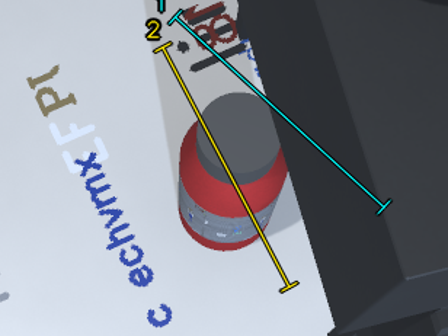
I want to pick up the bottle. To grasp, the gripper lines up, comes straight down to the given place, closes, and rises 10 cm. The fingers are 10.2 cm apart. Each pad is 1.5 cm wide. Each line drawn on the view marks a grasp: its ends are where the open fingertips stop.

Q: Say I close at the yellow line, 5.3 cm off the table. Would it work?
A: Yes
